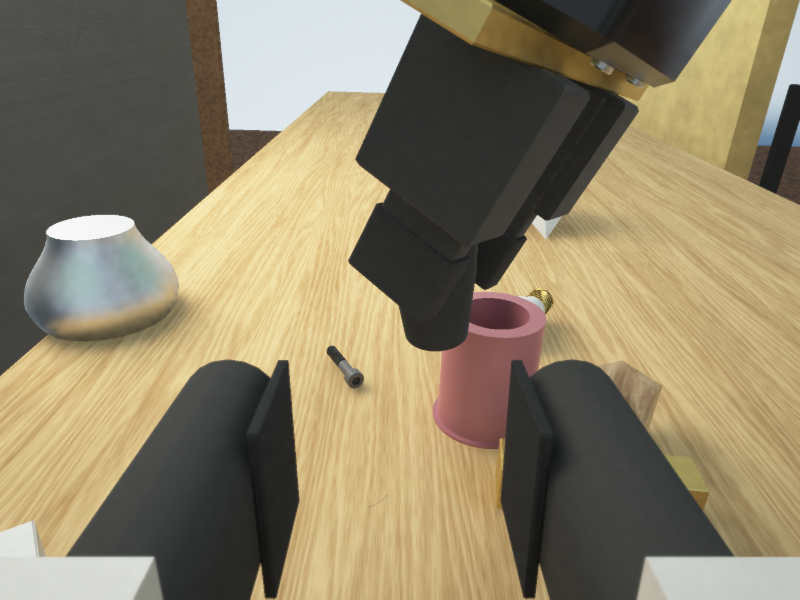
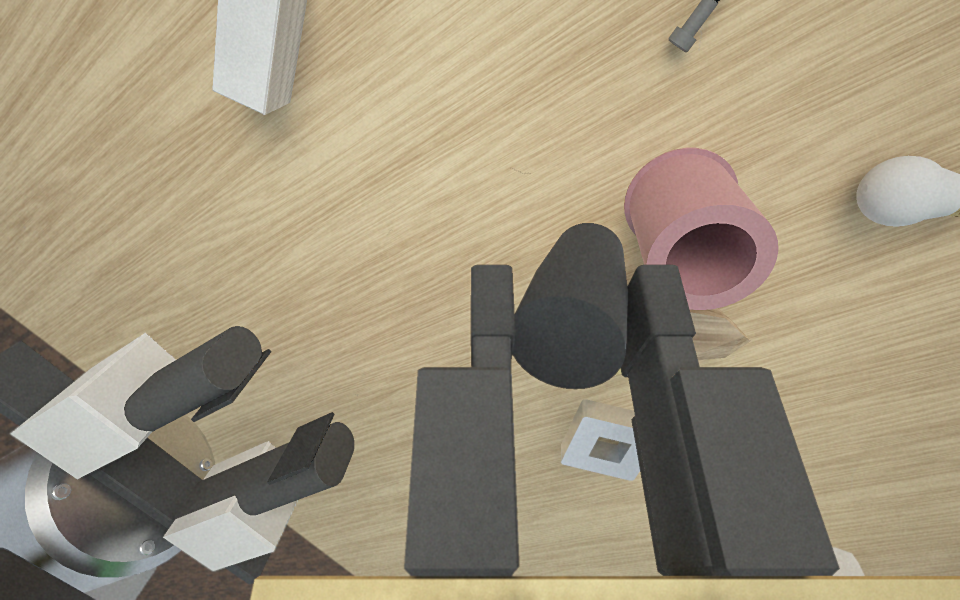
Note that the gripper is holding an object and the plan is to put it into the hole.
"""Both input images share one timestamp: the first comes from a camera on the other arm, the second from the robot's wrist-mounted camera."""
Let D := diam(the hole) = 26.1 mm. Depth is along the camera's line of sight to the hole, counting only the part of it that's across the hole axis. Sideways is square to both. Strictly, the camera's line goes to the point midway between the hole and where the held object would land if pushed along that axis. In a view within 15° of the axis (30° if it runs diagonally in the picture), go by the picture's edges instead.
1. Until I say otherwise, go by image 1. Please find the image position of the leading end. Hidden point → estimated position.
(436,331)
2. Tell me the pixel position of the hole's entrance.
(494,312)
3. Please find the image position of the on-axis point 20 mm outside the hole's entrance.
(500,263)
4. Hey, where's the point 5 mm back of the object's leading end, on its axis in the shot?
(435,319)
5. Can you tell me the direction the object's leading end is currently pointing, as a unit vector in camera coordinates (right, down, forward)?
[0.07, 0.83, 0.55]
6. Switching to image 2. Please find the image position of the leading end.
(588,253)
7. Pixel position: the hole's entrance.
(710,261)
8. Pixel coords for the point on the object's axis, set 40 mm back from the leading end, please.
(567,332)
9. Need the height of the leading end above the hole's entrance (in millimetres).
7.9 mm
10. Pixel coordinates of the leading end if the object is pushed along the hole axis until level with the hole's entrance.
(587,241)
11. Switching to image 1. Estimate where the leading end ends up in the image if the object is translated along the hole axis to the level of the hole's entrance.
(435,352)
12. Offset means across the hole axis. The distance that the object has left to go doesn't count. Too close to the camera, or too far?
Too close.
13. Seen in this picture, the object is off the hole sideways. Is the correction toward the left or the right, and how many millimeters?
Toward the right, 19.4 mm
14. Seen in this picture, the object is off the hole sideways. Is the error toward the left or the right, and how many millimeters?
Toward the left, 19.4 mm
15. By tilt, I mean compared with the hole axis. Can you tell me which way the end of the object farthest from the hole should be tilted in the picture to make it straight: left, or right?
Right
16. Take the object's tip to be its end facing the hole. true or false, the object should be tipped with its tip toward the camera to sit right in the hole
true
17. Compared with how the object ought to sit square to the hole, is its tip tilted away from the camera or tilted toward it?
Away from the camera
